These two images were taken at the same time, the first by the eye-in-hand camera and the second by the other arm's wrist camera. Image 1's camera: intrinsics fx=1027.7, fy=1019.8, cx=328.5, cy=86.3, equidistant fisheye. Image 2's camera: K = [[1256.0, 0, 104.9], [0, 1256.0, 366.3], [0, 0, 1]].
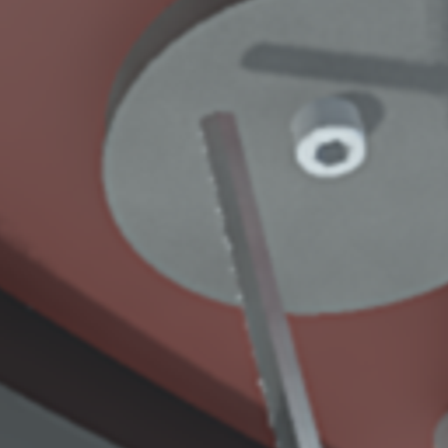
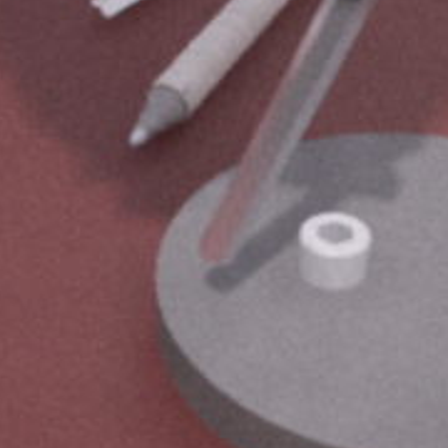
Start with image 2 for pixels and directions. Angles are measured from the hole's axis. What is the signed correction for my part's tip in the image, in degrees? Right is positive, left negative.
21°
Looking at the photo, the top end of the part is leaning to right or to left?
right
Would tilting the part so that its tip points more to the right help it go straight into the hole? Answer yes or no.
yes
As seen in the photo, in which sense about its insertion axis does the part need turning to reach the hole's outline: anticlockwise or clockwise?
clockwise
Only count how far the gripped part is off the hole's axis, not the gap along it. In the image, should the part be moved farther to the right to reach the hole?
Yes
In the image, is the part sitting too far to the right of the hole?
No
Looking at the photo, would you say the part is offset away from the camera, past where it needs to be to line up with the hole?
No
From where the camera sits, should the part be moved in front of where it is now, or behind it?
behind
